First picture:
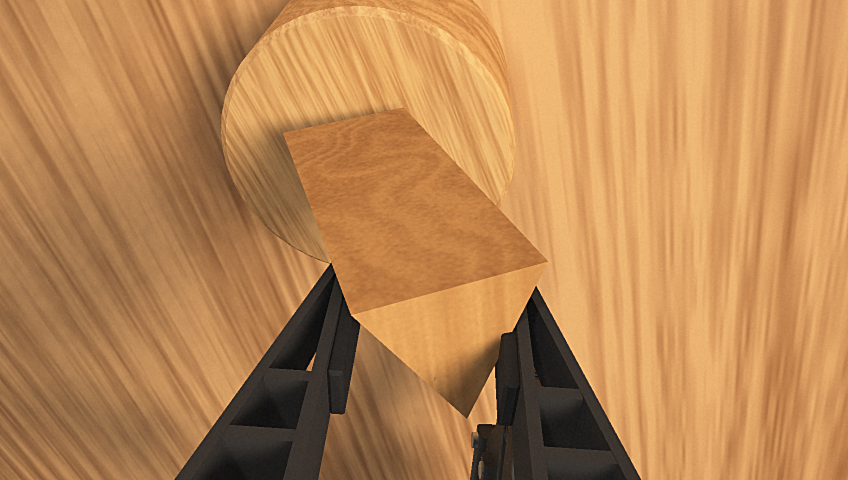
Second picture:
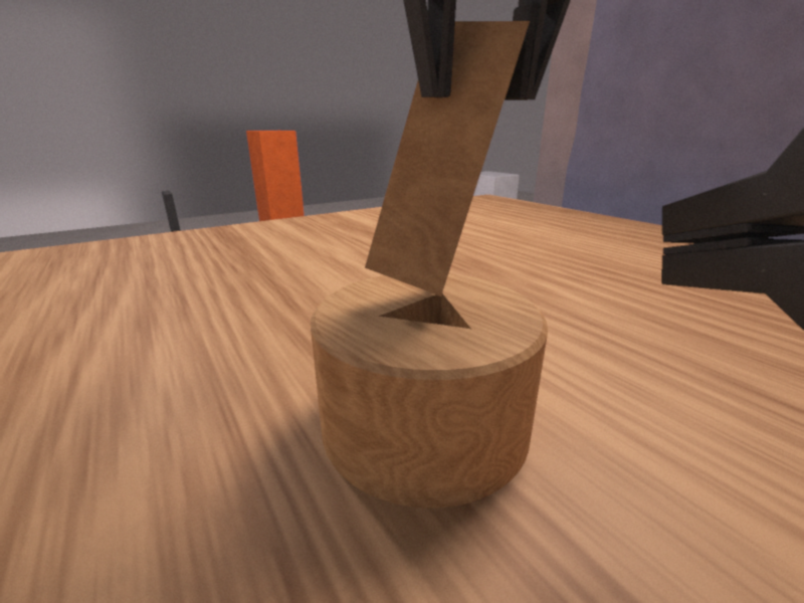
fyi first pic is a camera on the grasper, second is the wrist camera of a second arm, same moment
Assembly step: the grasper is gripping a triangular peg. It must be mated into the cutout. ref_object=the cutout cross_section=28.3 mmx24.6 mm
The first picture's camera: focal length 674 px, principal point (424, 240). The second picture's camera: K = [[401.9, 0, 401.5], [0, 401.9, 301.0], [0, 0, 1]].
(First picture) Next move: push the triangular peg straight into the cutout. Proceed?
Not yet. Swing the triangular peg's tail end 17.7 degrees left and 12.8 degrees to the far side, pivoting on its tip. Turn it 15.5 degrees counterclockwise, as seen from its tail end. Move the triangular peg 4.7 mm right and 6.0 mm to the far side. Then guide it straight in.
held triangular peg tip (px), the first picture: (350, 152)
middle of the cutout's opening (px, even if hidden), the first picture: (367, 165)
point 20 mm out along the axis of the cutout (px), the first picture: (355, 208)
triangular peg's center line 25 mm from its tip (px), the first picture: (375, 196)
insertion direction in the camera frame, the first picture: [0.06, -0.57, 0.82]
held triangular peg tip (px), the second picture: (413, 282)
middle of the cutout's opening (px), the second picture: (430, 311)
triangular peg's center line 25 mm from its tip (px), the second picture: (437, 204)
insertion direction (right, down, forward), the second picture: [0.00, 0.92, 0.40]
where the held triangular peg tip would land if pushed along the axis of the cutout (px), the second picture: (413, 303)
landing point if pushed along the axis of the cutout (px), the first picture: (354, 138)
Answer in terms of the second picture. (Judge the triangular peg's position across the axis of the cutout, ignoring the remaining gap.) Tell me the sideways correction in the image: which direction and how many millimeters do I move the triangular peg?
Right, 5.4 mm
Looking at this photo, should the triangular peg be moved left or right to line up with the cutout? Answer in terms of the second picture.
It should be moved right.
